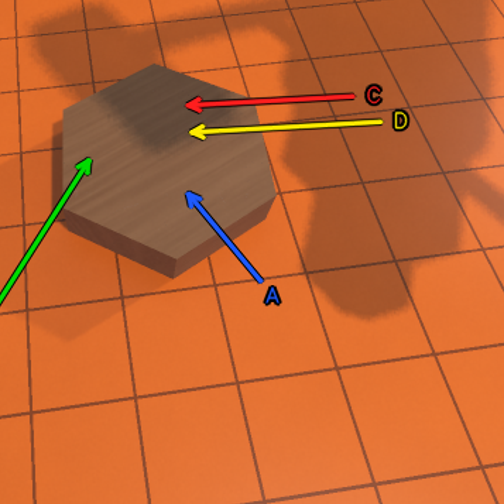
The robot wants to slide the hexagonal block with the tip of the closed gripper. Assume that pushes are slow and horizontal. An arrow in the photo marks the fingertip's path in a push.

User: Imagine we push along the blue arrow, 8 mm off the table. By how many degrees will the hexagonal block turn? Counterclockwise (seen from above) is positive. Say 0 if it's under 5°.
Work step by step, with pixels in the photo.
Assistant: The push goes from [260, 280] to [188, 193].
In the photo, it goes mostly up.
The center of mass is at [163, 163].
The push's line passes through the center of mass.
Pushing up, through the center of mass, slides it with almost no turn.
Answer: 0
